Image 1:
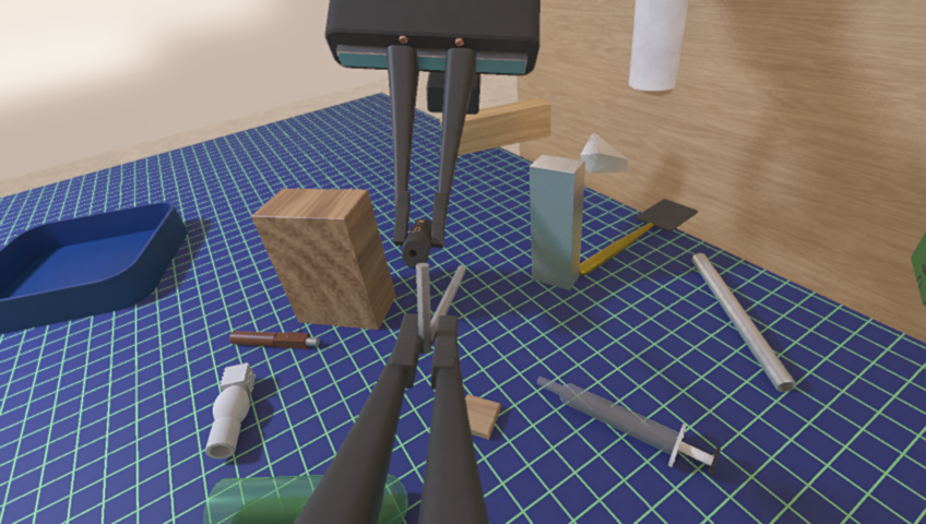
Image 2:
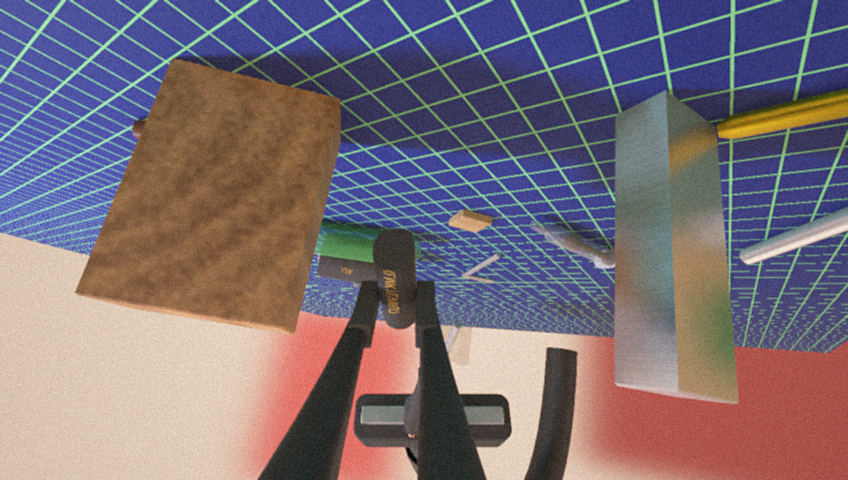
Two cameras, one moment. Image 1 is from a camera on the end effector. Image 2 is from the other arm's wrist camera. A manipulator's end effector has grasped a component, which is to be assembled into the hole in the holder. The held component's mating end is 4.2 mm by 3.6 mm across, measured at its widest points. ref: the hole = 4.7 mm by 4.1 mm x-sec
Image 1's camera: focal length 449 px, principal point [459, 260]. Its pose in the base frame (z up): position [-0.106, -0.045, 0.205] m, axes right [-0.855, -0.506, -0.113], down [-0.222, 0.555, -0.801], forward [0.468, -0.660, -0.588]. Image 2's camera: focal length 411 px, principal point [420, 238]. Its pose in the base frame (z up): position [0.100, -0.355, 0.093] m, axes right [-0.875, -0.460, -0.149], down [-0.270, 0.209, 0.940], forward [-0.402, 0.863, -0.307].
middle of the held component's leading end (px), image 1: [462, 268]
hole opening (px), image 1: [412, 253]
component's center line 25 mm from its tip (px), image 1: [453, 286]
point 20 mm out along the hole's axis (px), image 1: [407, 265]
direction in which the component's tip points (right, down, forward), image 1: [0.16, -0.30, 0.94]
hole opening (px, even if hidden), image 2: [397, 312]
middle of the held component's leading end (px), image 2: [458, 324]
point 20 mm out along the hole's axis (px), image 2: [400, 331]
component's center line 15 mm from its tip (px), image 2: [452, 337]
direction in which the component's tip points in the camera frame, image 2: [0.12, -0.59, -0.80]
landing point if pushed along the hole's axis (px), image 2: [460, 309]
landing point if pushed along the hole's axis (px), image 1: [462, 258]
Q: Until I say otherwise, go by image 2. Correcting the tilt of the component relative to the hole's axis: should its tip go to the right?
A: no
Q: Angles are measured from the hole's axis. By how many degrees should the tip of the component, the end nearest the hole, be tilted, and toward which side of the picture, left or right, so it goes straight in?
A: 7° to the left
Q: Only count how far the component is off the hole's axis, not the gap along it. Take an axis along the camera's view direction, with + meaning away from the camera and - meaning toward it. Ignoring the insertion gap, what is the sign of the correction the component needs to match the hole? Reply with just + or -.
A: -
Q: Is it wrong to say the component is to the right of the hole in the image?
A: No
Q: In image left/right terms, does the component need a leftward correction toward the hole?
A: Yes
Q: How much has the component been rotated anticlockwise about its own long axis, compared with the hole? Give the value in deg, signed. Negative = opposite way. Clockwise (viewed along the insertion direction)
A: +3
